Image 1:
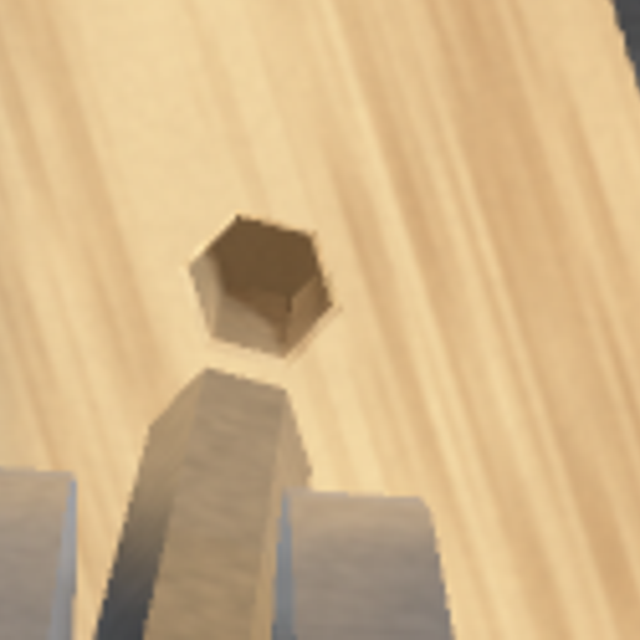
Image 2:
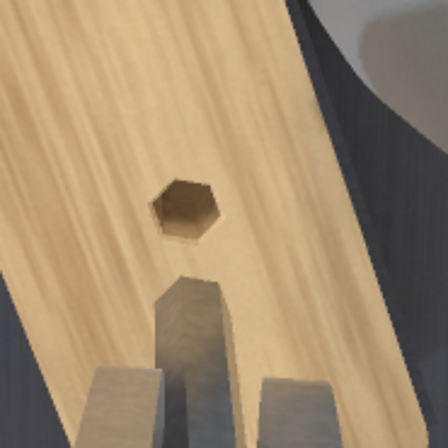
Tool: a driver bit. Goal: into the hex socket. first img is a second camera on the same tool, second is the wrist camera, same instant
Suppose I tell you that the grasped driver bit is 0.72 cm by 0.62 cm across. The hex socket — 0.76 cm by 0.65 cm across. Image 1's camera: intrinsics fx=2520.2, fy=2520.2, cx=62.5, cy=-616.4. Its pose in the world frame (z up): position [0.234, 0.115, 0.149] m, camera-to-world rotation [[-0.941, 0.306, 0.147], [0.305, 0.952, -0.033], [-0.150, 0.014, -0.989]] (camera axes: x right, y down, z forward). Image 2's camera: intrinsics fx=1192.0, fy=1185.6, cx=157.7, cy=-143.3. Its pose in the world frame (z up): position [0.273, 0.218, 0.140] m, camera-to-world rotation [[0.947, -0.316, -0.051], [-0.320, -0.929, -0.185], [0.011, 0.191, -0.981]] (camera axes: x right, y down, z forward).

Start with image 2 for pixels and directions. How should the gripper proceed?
It's lined up and straight, so guide it straight in.
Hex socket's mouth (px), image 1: x=259, y=289
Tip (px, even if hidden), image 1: x=231, y=442
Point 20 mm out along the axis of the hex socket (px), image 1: x=225, y=461
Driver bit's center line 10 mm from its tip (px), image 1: x=211, y=550
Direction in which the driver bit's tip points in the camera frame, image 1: [0.15, -0.01, 0.99]
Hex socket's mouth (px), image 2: x=186, y=211
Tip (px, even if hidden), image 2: x=192, y=306
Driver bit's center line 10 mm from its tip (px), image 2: x=196, y=373
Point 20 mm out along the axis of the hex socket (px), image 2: x=194, y=318
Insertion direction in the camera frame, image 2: [-0.01, -0.19, 0.98]
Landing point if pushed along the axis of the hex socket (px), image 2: x=185, y=212
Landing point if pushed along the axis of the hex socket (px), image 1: x=261, y=289
